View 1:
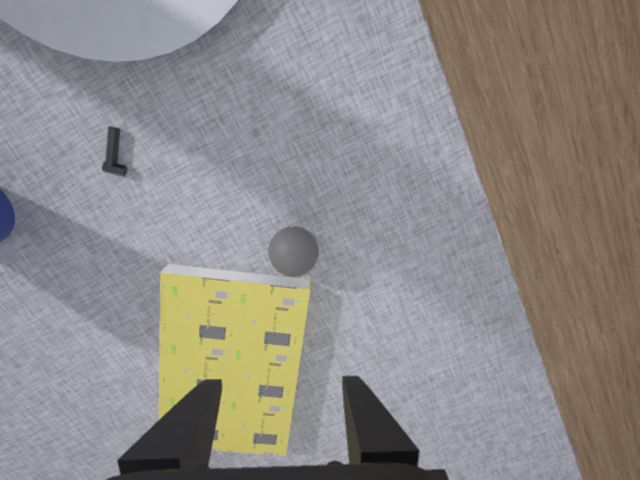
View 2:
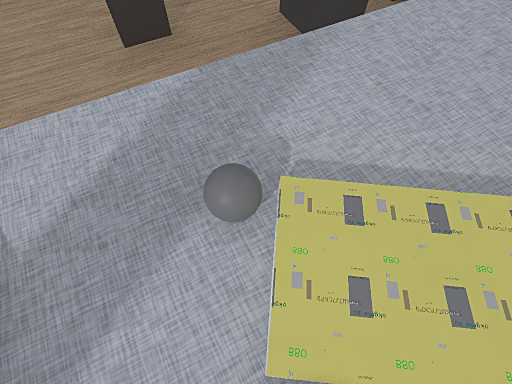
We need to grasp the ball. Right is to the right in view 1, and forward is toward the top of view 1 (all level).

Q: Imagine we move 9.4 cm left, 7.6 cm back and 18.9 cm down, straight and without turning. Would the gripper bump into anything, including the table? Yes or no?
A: Yes

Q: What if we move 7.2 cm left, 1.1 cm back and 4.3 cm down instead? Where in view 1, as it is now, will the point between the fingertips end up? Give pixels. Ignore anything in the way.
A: (148, 348)

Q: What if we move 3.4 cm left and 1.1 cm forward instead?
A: (196, 361)
